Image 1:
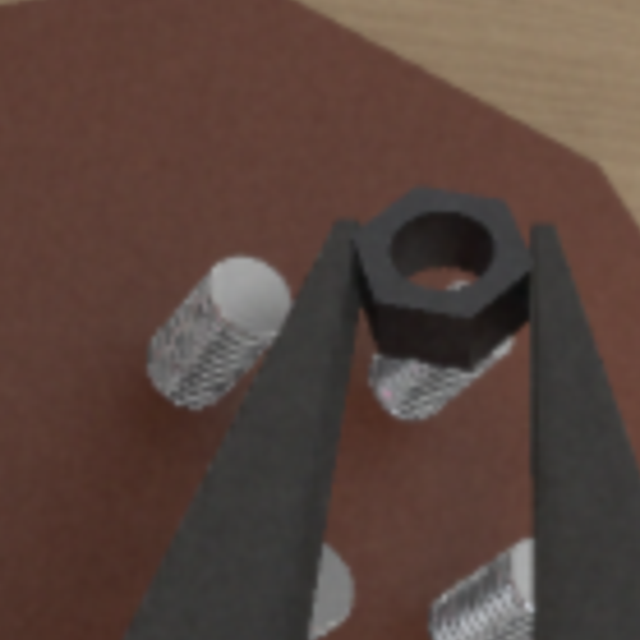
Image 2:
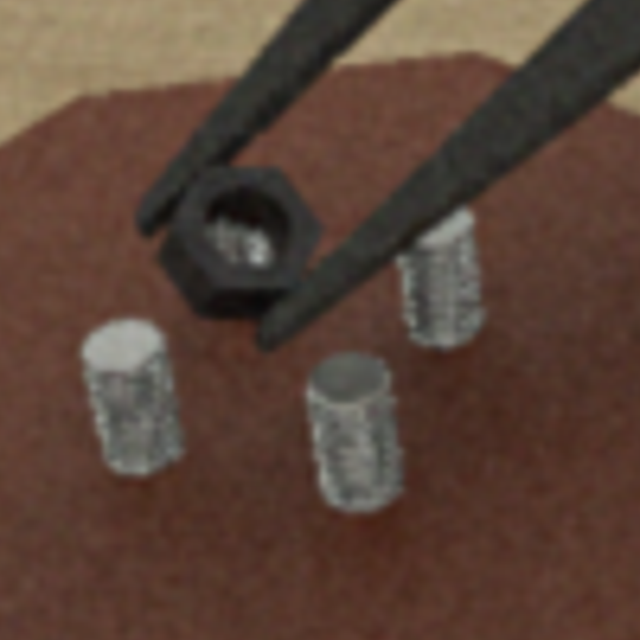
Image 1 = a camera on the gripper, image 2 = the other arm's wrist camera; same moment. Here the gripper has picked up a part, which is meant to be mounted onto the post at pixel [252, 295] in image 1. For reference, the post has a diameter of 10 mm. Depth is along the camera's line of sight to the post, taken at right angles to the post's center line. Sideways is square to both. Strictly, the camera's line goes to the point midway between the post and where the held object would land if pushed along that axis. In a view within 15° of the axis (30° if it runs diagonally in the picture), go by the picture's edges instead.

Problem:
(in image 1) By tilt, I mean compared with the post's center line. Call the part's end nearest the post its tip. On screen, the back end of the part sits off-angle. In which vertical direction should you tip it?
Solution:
Down
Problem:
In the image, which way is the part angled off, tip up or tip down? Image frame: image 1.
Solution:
Tip down
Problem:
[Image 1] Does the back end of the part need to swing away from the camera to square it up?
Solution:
Yes
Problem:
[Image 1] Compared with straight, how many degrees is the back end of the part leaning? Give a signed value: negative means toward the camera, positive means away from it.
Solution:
-14°
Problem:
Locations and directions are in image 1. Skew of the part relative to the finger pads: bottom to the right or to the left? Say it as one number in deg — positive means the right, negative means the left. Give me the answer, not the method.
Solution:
0
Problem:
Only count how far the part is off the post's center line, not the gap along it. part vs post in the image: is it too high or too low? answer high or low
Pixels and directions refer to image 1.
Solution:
low
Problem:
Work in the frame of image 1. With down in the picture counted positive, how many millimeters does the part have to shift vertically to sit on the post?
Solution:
-14.5 mm
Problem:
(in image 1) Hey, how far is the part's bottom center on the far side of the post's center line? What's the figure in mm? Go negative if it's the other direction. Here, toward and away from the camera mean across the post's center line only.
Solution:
8.0
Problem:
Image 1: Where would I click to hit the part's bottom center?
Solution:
(443, 306)
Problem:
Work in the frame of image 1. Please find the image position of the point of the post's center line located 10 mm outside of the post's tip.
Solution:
(298, 245)
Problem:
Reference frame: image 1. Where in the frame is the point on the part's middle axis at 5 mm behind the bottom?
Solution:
(442, 273)
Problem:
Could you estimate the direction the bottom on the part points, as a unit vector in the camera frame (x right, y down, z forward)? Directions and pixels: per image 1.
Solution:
[-0.02, 0.67, 0.74]
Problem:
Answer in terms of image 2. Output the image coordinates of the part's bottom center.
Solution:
(230, 261)
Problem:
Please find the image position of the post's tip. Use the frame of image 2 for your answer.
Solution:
(347, 378)
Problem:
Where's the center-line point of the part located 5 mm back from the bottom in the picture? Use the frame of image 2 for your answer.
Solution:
(240, 241)
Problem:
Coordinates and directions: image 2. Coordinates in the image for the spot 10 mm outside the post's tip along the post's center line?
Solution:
(338, 310)
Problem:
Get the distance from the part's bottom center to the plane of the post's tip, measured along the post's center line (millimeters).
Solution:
10.4
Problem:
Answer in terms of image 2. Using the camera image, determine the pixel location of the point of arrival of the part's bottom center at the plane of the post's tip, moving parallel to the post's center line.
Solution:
(242, 330)
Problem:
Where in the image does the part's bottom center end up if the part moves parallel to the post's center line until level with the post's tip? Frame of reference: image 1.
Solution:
(391, 354)
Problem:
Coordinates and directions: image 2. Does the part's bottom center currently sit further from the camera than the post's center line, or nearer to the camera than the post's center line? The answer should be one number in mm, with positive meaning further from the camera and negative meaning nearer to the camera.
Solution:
12.1
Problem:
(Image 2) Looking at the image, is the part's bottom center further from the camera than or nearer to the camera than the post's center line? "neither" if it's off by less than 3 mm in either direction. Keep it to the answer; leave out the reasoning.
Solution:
Further
